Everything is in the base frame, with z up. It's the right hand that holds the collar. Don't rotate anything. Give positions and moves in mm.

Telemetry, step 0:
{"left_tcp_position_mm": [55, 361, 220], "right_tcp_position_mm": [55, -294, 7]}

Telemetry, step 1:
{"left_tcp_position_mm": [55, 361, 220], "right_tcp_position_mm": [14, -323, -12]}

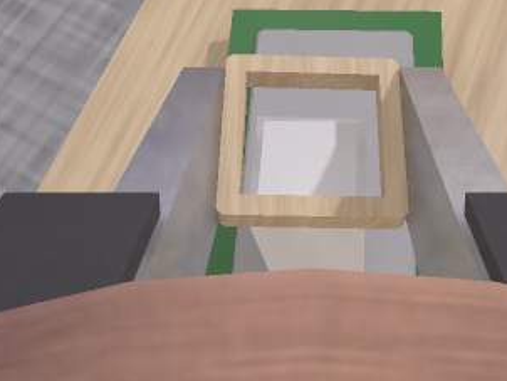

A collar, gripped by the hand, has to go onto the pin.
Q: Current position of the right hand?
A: [14, -323, -12]
